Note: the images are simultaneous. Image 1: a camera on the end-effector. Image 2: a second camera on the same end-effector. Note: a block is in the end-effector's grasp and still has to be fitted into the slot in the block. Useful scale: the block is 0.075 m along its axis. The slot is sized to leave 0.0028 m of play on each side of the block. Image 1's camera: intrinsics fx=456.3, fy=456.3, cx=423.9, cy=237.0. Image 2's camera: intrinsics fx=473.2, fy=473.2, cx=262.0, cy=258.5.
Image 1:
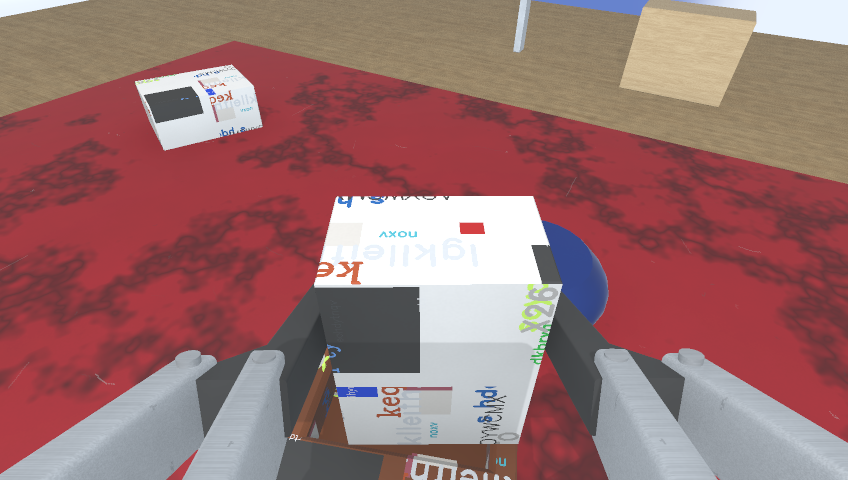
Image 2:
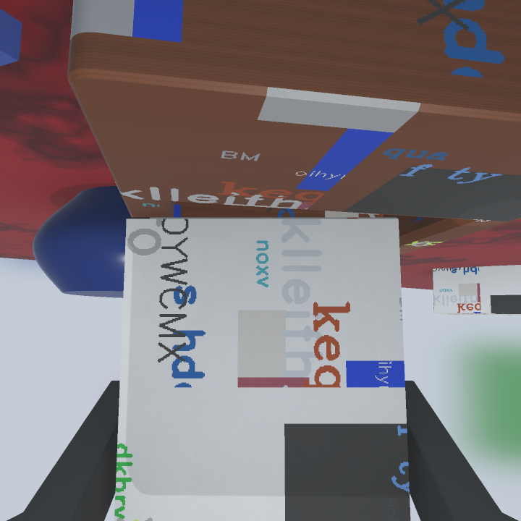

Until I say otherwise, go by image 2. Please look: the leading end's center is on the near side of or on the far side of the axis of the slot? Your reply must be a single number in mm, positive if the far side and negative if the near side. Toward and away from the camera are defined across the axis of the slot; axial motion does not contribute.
-2

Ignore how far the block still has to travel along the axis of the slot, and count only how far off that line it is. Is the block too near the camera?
Yes

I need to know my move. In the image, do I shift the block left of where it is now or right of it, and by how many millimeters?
Right of it, 9 mm

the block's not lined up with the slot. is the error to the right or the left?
to the left

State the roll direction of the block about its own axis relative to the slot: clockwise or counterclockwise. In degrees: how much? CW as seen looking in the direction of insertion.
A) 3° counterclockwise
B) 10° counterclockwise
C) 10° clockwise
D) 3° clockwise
B

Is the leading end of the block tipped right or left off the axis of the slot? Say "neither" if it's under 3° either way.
neither

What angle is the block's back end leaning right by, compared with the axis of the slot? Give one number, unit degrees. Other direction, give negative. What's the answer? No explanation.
1

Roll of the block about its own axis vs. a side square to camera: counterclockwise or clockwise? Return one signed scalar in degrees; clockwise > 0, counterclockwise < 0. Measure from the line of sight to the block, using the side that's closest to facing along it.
0

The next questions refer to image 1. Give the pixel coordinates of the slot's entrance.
[407, 395]

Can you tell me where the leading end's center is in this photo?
[432, 397]

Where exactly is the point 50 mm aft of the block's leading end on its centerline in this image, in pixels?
[434, 301]

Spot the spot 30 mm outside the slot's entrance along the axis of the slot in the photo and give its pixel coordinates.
[407, 342]

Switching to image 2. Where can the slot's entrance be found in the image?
[299, 231]

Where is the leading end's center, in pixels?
[262, 233]

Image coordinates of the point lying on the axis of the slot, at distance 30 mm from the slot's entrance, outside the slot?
[298, 358]

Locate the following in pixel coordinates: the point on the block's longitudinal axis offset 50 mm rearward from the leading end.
[262, 452]

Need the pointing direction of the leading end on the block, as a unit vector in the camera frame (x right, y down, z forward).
[0.00, -0.99, 0.14]

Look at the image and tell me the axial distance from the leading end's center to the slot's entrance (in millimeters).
1 mm

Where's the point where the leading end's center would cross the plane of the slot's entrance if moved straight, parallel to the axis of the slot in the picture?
[262, 229]

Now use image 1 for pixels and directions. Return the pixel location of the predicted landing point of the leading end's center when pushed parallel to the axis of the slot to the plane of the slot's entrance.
[432, 398]
